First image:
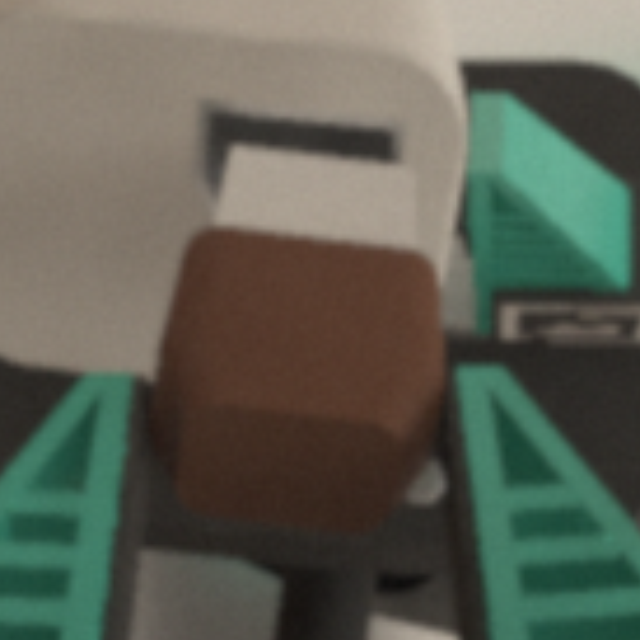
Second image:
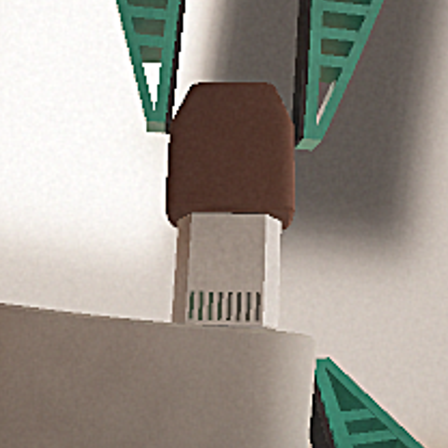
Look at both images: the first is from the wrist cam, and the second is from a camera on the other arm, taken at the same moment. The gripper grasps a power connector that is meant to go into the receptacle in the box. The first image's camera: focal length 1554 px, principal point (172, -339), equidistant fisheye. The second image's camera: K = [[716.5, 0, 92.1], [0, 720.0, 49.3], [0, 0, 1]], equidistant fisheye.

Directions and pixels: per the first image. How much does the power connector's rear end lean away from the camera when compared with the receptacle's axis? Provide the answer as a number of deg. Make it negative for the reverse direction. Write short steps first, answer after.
If it were straight, the power connector would be seen about 29° from end-on
It's seen about 27° from end-on
Its rear end leans 29 - 27 = 2° closer to the camera, so its tip points farther from the camera
=> -2
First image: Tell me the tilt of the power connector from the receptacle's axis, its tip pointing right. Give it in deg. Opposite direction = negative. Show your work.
Tip at (315, 208)
30 mm back along its center line: (290, 446)
If it were straight, that would be at (310, 460)
The difference has a component of 20.9 px left
At about 17.81 px/mm, that's 20.9 / 17.81 = 1.2 mm
Its rear end leans asin(1.2 / 30) = 2° that way, so its tip points right
=> 2
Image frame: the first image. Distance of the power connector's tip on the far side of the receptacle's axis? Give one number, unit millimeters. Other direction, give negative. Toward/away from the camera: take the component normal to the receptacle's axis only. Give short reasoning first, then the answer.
The first image: tip at (315, 208), receptacle at (295, 173)
The second image: tip at (224, 329), receptacle at (209, 341)
Let g be the gap along the axis, d the offset away from the first image's camera, and s the offset to the right in the first image
s ≈ 1.6 mm
In the first image it looks 2.5 mm out along the axis: 0.47 g + 0.88 d - 0.01 s = 2.5
In the second image it looks 1.7 mm out along the axis: 1.0 g + 0.08 d = 1.7
Solving: g = 1.5 mm, d = 2.0 mm
=> 2.0
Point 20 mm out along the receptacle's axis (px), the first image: (288, 321)
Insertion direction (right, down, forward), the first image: [0.09, -0.16, 0.98]
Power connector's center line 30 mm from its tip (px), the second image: (232, 110)
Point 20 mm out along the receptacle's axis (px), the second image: (223, 192)
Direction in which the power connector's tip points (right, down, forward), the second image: [-0.10, 0.87, -0.48]
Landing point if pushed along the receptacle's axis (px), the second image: (223, 341)
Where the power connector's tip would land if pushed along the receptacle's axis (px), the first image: (315, 198)
